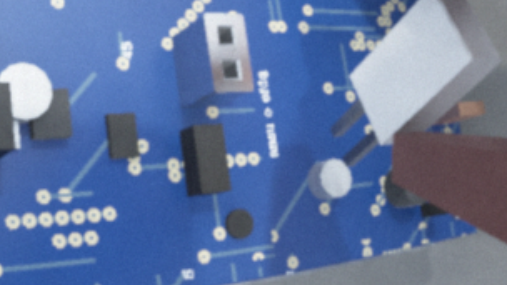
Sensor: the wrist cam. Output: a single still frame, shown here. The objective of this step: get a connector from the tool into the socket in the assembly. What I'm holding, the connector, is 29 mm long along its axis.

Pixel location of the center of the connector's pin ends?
x=341, y=147
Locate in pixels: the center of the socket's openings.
x=229, y=52
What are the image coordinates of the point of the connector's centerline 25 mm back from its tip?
x=446, y=44
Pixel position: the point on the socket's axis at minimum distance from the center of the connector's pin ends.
x=238, y=46
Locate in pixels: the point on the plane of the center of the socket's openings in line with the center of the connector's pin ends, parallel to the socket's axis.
x=330, y=150
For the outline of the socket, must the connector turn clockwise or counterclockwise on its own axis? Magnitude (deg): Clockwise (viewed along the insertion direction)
counterclockwise, 1°
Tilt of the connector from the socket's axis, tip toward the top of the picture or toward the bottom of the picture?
down
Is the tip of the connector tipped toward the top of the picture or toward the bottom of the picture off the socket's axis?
down
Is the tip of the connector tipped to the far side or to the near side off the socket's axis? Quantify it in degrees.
near side, 7°
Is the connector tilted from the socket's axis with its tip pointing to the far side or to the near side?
near side
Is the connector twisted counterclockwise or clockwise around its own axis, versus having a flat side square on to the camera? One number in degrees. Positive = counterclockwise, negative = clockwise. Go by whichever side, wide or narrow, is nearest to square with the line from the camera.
-29
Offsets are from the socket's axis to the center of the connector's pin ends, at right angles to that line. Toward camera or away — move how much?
10.7 mm toward the camera.
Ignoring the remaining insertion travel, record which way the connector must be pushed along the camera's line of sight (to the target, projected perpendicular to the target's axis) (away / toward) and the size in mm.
Toward, 10.7 mm
